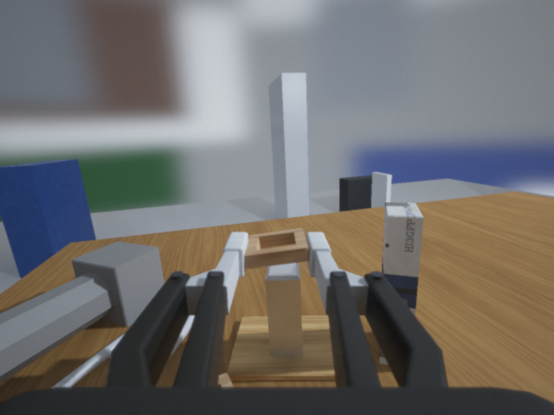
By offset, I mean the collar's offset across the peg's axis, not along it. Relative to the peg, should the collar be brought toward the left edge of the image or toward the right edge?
It should be brought toward the right edge.
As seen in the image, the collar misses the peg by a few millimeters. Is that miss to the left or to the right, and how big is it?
To the left, 2.5 mm
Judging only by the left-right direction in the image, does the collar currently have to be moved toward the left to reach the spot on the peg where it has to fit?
No
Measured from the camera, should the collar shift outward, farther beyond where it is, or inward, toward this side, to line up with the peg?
Outward
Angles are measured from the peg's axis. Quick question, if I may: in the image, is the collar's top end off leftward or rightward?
It is off 5° leftward.
